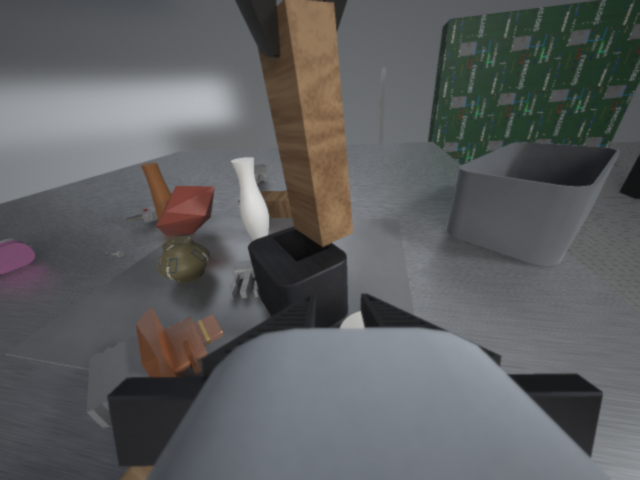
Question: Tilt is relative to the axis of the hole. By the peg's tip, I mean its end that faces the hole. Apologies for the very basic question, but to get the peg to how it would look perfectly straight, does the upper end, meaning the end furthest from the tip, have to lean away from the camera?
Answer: No

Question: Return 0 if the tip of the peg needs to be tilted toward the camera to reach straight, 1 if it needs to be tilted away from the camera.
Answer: 1

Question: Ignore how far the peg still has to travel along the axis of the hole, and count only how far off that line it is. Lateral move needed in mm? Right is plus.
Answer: -17 mm

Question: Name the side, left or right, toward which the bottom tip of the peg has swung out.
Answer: right

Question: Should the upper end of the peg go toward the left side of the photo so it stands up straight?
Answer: No
